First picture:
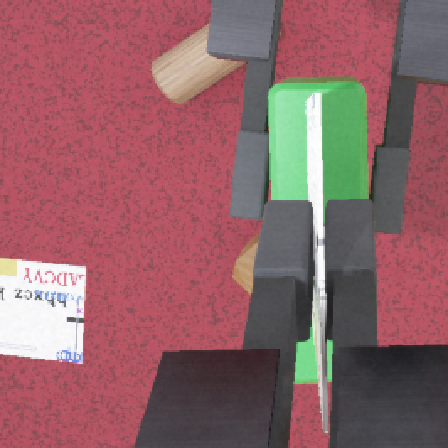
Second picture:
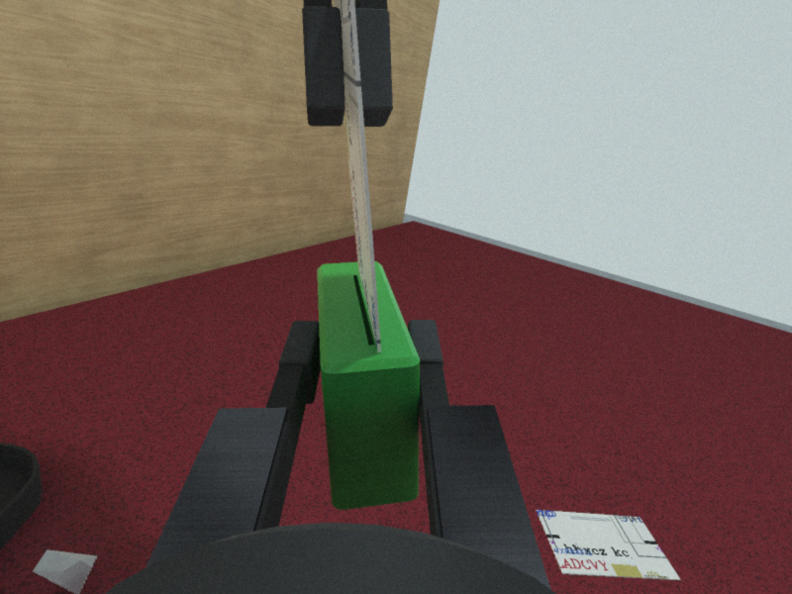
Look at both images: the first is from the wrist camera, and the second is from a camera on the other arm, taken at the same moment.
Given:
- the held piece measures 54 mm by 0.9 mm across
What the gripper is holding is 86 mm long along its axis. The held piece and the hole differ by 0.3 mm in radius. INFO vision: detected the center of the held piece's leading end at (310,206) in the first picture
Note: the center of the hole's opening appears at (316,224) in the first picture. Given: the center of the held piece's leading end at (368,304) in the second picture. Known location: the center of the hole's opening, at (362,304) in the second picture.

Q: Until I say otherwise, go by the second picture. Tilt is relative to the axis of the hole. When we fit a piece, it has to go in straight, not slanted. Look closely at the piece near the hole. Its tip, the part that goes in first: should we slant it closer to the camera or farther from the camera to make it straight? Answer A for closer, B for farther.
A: A
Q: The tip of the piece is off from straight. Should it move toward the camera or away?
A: toward
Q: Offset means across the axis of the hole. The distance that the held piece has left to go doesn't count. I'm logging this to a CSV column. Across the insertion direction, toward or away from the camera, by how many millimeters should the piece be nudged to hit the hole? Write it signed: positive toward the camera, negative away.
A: -5
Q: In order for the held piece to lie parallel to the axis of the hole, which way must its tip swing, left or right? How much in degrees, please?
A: Left, 3°
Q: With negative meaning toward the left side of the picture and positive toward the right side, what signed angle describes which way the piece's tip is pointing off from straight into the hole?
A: +3°
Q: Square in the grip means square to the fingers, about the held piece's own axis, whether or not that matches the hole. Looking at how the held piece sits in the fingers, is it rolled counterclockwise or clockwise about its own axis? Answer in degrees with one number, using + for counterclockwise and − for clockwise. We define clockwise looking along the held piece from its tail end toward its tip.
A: 0
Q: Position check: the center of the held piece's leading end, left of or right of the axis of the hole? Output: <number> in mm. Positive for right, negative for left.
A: 2
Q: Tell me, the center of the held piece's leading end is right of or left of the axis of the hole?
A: Right
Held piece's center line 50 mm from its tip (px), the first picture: (315,232)
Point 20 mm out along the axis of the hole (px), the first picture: (314,241)
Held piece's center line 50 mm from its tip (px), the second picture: (353,135)
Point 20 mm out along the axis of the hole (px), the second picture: (359,243)
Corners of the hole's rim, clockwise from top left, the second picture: (353,276), (357,275), (374,343), (368,344)
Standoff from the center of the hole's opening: 2 mm
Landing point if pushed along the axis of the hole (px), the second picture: (368,311)
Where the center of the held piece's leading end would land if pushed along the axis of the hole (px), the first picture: (310,204)
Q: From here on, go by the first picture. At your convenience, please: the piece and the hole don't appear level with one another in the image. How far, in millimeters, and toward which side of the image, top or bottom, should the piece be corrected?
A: Toward the bottom, 5 mm
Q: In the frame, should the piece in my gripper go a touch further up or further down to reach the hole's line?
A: down
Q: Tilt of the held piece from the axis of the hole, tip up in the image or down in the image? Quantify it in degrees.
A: Down, 4°
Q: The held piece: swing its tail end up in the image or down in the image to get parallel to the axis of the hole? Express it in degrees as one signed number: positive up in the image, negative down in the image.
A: -4
